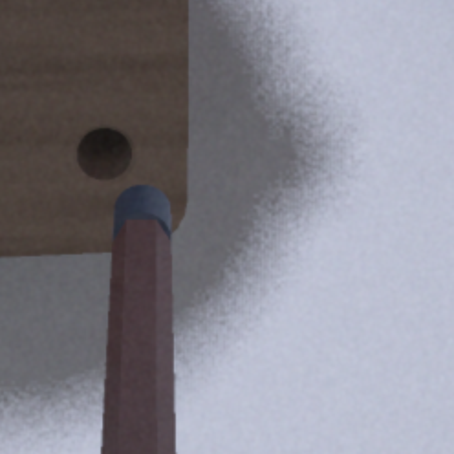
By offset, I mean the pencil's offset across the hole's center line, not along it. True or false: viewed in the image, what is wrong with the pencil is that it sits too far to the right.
True
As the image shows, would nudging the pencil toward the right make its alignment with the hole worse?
Yes
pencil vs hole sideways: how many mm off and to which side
4.4 mm, right
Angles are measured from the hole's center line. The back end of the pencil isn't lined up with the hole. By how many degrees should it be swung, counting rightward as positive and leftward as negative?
+4°
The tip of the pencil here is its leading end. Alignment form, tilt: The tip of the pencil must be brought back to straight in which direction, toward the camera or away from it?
The tip must be brought back 3° away from the camera.
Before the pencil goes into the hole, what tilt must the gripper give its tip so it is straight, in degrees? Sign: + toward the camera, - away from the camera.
-3°
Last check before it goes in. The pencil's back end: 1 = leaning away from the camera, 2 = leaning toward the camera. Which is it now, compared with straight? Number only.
1
